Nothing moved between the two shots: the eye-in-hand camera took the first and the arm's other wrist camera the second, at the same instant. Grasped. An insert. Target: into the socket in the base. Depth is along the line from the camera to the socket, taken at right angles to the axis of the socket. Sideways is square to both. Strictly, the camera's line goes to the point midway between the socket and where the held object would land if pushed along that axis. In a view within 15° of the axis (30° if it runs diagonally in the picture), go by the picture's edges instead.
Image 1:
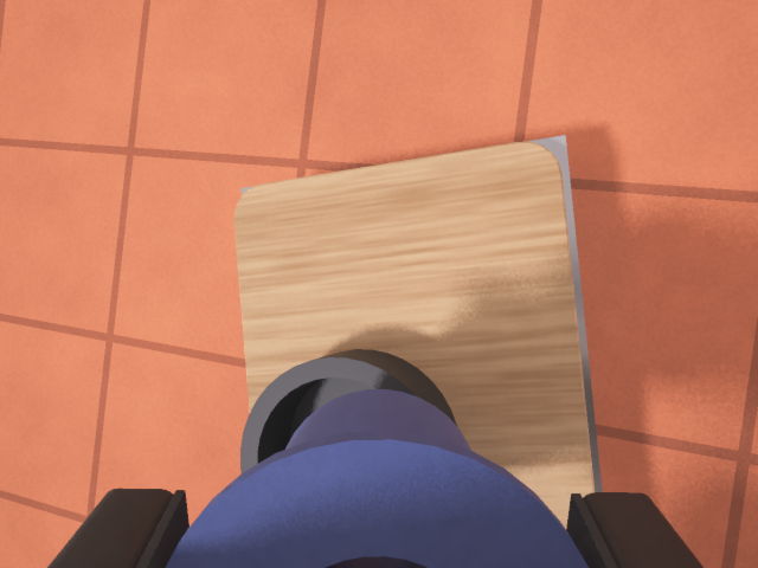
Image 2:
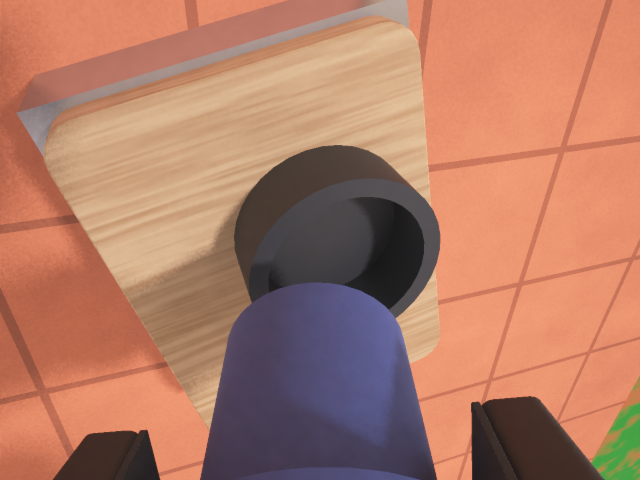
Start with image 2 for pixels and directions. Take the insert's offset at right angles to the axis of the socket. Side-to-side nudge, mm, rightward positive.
11.0 mm
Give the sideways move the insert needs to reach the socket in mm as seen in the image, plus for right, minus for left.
+11.0 mm
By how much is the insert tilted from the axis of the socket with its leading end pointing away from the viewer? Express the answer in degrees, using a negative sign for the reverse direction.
9
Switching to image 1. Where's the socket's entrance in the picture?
[337, 467]
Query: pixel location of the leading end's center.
[378, 487]
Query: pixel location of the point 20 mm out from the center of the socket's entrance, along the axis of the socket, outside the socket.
[281, 514]
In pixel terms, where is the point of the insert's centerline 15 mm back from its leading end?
[377, 547]
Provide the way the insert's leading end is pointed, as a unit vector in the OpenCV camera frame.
[0.00, -0.08, 1.00]
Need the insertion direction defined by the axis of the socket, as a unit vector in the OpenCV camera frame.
[0.29, 0.01, 0.96]
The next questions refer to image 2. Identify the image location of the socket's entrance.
[349, 270]
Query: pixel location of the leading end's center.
[315, 353]
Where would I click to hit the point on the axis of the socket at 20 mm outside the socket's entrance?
[401, 353]
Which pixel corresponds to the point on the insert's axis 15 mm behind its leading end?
[317, 440]
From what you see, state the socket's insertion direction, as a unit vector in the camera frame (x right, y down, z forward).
[-0.32, -0.54, 0.78]
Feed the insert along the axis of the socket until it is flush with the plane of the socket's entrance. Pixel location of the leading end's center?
[291, 298]
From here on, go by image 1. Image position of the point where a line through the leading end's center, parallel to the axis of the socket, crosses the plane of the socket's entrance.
[403, 459]
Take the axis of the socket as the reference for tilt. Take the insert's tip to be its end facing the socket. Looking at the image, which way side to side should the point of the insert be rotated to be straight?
Right
